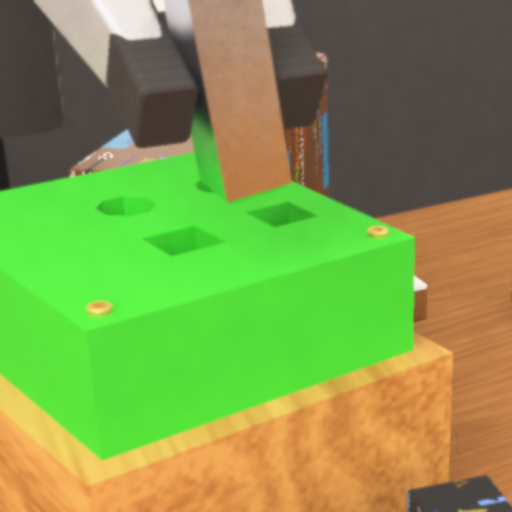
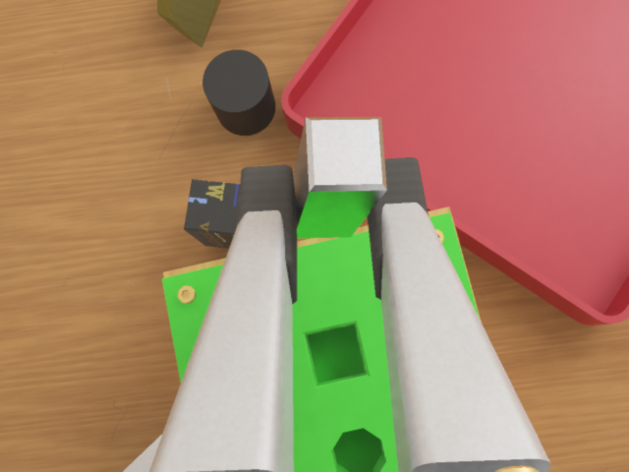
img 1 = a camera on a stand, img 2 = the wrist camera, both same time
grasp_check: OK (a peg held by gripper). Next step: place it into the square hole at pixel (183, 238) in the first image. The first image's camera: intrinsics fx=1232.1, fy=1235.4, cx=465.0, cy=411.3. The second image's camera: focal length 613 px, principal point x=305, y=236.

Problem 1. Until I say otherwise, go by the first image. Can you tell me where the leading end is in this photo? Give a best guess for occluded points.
x=246, y=185
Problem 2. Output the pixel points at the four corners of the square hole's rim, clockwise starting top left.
x=140, y=236, x=194, y=223, x=227, y=240, x=172, y=254
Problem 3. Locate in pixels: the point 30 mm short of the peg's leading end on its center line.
x=215, y=16
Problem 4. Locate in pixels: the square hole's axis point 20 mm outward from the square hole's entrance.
x=176, y=142
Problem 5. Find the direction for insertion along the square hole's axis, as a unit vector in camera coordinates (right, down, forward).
[-0.04, 0.87, 0.49]
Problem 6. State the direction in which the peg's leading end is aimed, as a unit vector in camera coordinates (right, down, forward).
[0.07, 0.82, 0.57]
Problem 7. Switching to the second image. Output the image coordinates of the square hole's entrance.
x=335, y=354
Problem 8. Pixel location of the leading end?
x=320, y=211
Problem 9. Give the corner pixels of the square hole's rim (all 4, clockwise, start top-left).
x=304, y=334, x=355, y=322, x=367, y=374, x=316, y=386
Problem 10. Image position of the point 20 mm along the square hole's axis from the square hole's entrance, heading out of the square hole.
x=335, y=355
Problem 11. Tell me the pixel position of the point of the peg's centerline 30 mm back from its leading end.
x=340, y=167
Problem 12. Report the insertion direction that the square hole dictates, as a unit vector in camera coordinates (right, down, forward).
[0.05, 0.18, 0.98]
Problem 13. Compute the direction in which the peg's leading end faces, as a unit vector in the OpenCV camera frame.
[-0.09, 0.21, 0.97]
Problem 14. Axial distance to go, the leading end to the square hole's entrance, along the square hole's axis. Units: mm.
20.4 mm
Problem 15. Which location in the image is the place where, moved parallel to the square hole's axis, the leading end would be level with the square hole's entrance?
x=323, y=228
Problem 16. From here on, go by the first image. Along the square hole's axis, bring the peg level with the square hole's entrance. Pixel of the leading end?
x=252, y=291
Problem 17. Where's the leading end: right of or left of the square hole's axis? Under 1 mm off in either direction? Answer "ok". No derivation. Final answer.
Right
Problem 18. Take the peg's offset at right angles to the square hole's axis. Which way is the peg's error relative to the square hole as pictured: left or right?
Right
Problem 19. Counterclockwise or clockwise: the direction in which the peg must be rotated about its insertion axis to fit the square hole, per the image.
counterclockwise
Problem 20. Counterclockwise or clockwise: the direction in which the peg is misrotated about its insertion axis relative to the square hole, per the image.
clockwise
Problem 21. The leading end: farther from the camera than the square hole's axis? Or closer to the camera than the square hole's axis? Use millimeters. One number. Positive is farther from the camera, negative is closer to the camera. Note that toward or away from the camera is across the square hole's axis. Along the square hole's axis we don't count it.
-28.5
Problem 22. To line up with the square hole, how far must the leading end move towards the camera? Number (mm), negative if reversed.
-28.5
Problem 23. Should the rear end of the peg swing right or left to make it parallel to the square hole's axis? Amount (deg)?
Right, 7°
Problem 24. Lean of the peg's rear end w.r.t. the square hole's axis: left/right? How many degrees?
Left, 7°
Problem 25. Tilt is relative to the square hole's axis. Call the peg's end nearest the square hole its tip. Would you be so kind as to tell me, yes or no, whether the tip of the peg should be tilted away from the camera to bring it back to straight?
No
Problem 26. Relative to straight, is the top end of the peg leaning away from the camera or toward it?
It leans 4 degrees toward the camera.
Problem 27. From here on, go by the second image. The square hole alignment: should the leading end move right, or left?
Right
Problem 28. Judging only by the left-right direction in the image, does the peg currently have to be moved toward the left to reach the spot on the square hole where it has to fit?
No
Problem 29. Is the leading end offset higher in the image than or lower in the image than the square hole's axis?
Higher
